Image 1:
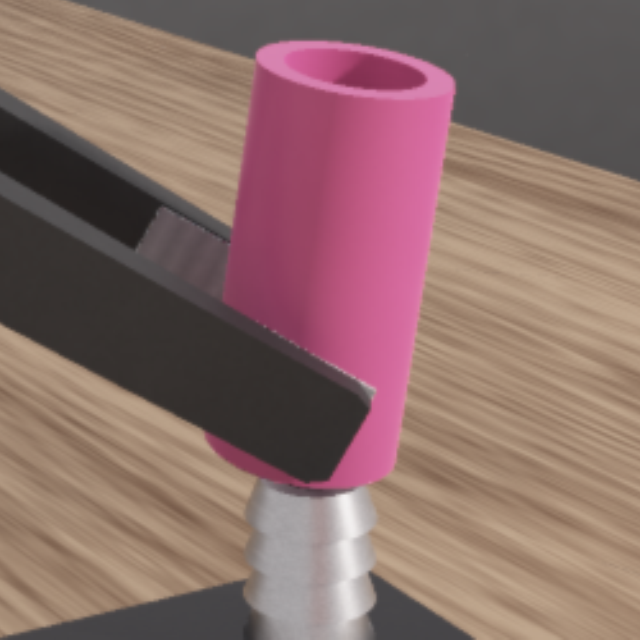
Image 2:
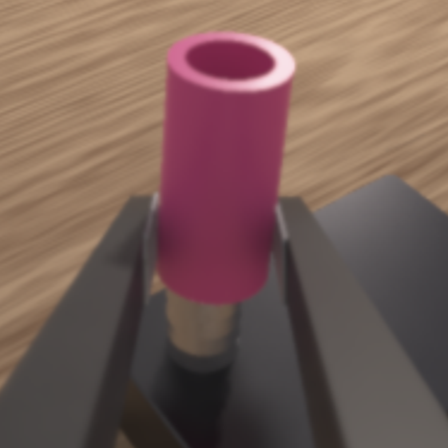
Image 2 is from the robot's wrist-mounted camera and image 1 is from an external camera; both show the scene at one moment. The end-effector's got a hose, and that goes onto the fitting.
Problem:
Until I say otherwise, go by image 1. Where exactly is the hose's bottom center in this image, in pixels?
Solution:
[298, 447]

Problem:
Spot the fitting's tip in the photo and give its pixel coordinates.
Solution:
[311, 476]

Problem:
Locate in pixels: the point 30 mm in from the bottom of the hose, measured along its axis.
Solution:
[343, 149]

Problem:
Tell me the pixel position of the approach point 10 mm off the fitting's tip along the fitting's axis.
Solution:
[312, 377]

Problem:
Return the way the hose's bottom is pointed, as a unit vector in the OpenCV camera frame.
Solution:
[-0.11, 0.97, 0.22]

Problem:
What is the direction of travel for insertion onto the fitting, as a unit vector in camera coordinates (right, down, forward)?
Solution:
[0.00, 0.99, 0.17]

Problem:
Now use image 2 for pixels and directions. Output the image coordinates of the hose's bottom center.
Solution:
[211, 267]

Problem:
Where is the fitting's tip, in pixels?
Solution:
[205, 276]

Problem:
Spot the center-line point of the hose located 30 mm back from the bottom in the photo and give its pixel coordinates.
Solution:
[226, 106]

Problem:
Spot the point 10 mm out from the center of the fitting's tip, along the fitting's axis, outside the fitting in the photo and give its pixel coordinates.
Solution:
[207, 232]

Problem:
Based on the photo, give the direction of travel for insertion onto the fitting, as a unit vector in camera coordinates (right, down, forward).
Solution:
[-0.02, 0.83, 0.56]

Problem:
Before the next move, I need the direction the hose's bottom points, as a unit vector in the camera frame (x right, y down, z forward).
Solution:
[-0.06, 0.89, 0.45]

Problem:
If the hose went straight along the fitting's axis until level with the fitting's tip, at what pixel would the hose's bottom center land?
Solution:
[211, 281]

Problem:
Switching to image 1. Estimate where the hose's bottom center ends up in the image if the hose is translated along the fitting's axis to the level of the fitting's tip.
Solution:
[298, 479]

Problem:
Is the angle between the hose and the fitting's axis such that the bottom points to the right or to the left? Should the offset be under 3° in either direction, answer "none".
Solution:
left

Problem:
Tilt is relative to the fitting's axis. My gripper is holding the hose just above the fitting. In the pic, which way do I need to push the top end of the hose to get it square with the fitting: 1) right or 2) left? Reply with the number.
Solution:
2

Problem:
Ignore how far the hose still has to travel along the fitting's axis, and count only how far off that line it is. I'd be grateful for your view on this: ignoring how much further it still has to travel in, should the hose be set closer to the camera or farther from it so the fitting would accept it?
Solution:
farther

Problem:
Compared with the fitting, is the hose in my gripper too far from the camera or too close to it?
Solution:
It's too close to the camera.

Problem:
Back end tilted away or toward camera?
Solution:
toward

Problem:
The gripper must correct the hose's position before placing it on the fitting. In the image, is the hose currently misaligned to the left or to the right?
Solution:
To the left

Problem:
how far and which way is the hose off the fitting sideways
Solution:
1.2 mm left

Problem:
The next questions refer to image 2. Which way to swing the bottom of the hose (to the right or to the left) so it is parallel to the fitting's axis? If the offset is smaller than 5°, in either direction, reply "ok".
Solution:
ok

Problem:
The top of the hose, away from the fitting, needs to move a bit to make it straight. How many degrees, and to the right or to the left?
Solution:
2° to the left

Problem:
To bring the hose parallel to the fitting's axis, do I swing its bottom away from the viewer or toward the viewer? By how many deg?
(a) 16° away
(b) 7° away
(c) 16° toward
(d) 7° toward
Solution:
b
